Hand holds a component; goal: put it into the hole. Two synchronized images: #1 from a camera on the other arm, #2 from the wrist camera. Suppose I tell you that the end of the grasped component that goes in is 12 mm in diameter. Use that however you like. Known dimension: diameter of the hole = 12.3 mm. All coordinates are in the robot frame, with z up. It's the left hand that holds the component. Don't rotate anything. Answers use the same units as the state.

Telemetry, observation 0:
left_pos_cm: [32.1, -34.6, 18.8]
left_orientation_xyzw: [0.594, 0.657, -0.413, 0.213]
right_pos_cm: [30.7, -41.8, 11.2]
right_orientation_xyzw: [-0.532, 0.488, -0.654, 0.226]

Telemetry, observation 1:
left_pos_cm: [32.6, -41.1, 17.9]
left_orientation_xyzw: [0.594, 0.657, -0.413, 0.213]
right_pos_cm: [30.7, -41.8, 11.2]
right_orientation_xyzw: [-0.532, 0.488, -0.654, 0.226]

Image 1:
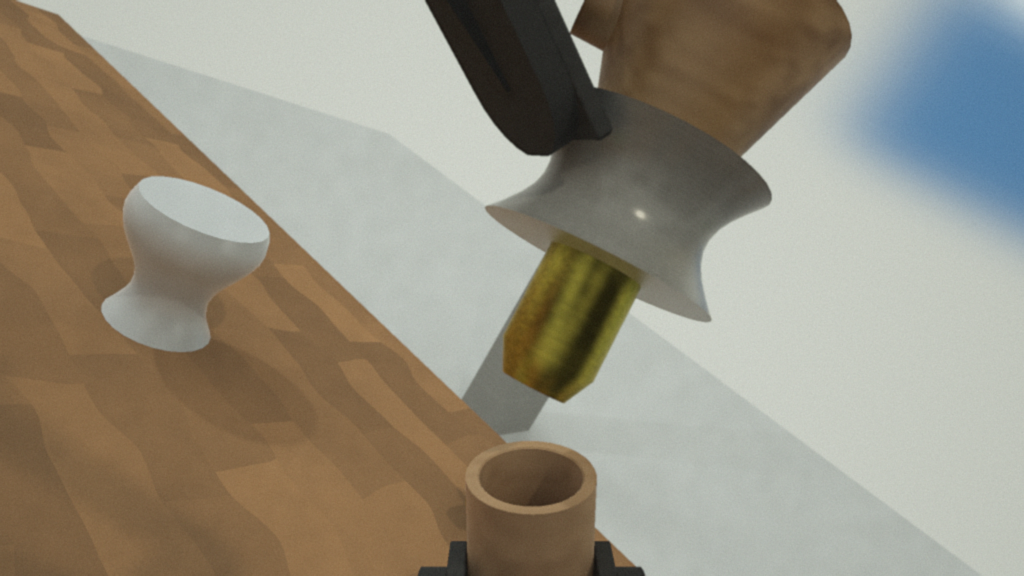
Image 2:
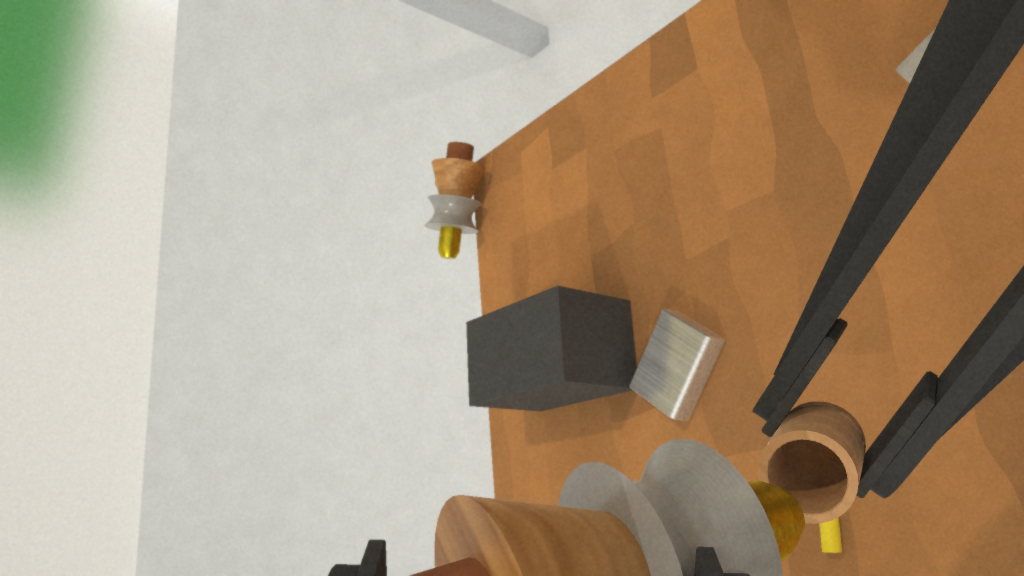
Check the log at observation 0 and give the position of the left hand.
[32.1, -34.6, 18.8]
